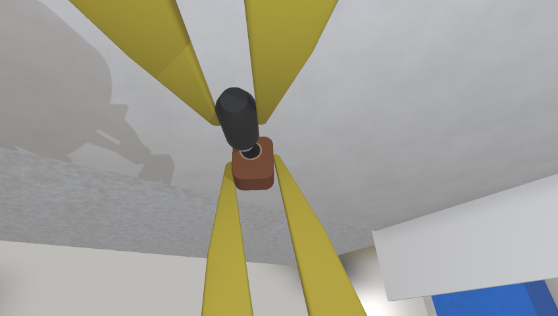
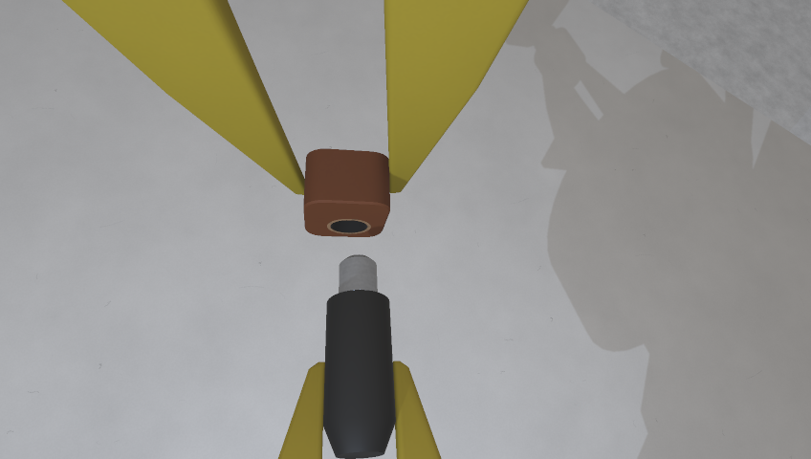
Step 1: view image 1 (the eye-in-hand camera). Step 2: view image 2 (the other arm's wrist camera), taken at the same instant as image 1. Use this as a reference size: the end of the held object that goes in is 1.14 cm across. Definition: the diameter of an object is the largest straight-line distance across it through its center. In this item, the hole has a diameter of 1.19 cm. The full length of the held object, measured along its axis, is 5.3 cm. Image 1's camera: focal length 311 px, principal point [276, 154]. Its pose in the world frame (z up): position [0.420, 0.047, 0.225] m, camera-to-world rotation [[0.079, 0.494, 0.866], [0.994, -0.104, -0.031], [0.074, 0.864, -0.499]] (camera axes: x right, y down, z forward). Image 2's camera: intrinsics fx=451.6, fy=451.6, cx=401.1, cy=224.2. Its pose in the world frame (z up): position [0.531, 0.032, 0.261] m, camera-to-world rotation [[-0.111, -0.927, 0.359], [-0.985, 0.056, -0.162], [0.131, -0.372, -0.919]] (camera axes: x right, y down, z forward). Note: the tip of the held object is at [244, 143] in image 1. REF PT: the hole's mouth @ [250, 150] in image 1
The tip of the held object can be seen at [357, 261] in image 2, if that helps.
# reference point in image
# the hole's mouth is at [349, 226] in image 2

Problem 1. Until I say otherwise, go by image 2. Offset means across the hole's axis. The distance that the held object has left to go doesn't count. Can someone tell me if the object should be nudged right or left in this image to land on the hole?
It should be nudged left.
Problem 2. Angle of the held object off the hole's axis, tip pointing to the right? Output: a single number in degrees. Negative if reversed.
-1
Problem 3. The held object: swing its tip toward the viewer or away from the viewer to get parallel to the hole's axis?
toward
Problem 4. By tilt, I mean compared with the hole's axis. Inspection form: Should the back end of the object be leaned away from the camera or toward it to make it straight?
The back end should be leaned 13° away from the camera.
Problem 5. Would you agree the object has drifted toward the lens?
Yes
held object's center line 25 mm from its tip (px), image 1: [240, 126]
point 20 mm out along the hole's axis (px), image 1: [248, 131]
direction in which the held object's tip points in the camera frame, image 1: [-0.01, 0.31, 0.95]
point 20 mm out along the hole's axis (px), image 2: [348, 288]
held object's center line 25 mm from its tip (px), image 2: [358, 340]
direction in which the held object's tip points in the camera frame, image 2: [-0.06, -0.83, 0.55]
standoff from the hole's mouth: 12 mm
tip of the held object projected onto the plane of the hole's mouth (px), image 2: [358, 223]
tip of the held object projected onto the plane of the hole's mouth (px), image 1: [246, 154]
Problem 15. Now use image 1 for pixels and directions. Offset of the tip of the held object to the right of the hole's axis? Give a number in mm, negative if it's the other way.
-3
